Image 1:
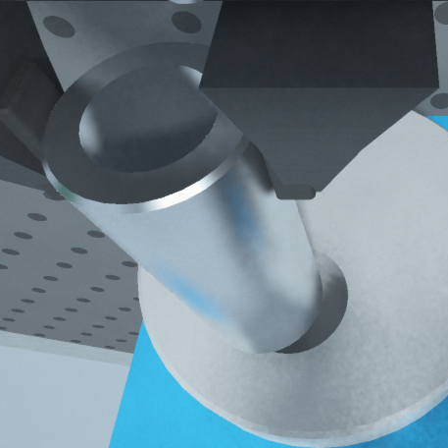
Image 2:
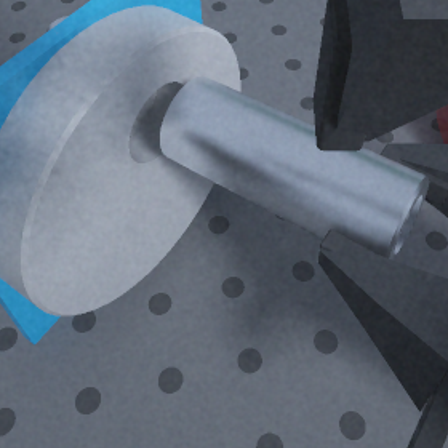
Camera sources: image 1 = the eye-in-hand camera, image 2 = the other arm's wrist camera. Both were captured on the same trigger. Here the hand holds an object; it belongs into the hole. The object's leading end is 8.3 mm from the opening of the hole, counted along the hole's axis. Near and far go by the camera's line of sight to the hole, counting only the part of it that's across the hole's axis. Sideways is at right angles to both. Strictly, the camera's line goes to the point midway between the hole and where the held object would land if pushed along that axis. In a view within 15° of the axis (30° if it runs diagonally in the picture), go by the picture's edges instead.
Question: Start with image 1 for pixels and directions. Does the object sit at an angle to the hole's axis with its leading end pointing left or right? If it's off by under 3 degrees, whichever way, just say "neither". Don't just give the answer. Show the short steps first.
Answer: Leading end at (266, 294)
50 mm back along its center line: (215, 216)
If it were straight, that would be at (221, 208)
The difference has a component of 7.9 px left
At about 5.17 px/mm, that's 7.9 / 5.17 = 1.5 mm
Its tail end leans asin(1.5 / 50) = 2° that way, so its leading end points right
Answer: neither
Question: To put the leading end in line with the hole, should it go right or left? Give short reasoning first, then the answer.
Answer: Leading end at (266, 294), hole at (293, 297)
Gap along the axis ≈ 8.3 mm
Pushed straight in, it lands at (271, 304)
Its miss has a component of 23.1 px left
Scale that way ≈ 3.5 px/mm
Offset = 23.1 / 3.5 = 6.6 mm
Answer: right
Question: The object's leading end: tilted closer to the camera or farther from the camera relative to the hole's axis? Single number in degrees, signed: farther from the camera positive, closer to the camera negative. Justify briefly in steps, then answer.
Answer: Leading end at (266, 294)
50 mm back along its center line: (215, 216)
If it were straight, that would be at (221, 208)
The difference has a component of 4.7 px closer to the camera
At about 4.11 px/mm, that's 4.7 / 4.11 = 1.1 mm
Its tail end leans asin(1.1 / 50) = 1° that way, so its leading end points farther from the camera
Answer: 1
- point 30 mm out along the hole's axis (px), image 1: (276, 255)
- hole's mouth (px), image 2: (160, 123)
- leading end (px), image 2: (188, 117)
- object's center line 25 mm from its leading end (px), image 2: (246, 146)
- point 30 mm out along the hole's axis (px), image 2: (227, 160)
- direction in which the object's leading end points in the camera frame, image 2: [-0.84, -0.37, 0.40]
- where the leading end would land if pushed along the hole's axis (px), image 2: (170, 107)
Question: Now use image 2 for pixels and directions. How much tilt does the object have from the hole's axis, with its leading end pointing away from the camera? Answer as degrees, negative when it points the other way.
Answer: 1
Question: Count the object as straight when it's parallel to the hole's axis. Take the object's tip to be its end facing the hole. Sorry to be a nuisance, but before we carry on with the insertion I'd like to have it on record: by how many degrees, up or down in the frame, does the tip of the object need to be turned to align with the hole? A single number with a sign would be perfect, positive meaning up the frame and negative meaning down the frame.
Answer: +2°
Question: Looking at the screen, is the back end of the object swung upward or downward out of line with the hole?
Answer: upward
